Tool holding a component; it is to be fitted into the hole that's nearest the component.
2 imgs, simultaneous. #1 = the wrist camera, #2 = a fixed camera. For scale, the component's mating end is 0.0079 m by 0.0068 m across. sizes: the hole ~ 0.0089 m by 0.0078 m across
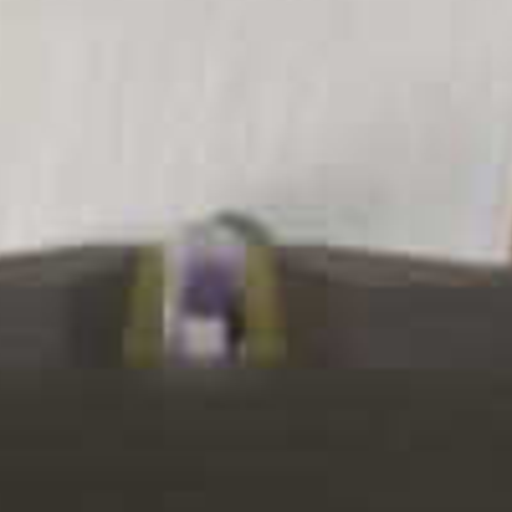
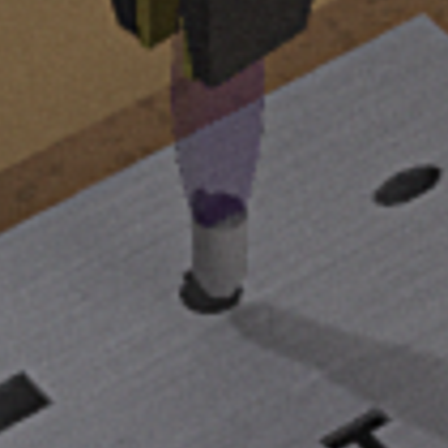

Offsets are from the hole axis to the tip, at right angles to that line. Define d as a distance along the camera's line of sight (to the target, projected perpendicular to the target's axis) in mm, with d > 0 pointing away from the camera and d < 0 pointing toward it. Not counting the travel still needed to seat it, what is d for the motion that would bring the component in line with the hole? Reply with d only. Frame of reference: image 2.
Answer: 2.4
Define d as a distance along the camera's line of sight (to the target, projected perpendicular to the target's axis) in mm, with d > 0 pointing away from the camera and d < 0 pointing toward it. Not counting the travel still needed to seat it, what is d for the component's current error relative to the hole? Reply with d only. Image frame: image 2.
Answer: -2.4
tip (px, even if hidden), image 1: (204, 252)
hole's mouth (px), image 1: (231, 254)
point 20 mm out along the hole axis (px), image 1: (249, 285)
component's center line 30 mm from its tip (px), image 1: (204, 328)
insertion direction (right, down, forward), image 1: [-0.06, -0.05, 1.00]
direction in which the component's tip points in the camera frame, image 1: [0.00, -0.12, 0.99]
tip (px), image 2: (220, 287)
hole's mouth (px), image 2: (211, 292)
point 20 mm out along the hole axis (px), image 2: (194, 168)
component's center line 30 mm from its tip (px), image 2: (218, 93)
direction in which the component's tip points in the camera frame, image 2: [-0.11, 0.58, 0.81]
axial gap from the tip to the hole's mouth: 3.0 mm
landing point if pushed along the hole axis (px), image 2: (222, 305)
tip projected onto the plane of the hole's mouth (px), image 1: (202, 248)
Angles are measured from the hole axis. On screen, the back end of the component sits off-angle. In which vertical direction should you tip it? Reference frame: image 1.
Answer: Up
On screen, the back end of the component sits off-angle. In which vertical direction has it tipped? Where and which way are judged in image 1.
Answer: Down
